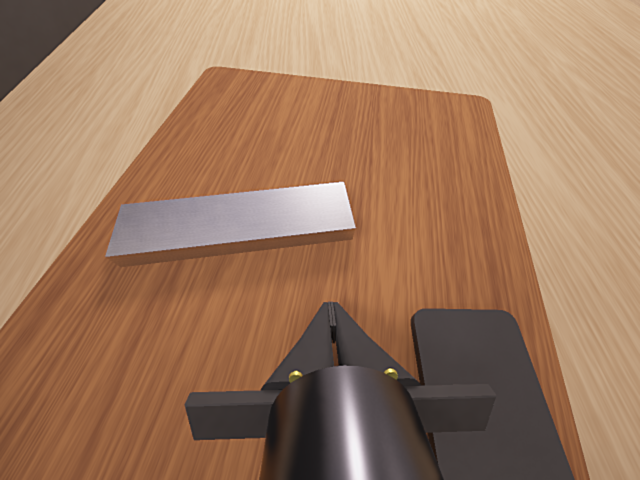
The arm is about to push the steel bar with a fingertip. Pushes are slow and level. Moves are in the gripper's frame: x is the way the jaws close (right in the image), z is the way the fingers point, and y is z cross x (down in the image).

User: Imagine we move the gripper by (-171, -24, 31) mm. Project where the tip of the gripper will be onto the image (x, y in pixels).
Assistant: (82, 258)

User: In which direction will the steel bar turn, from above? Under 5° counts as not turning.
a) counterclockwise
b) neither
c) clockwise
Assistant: b
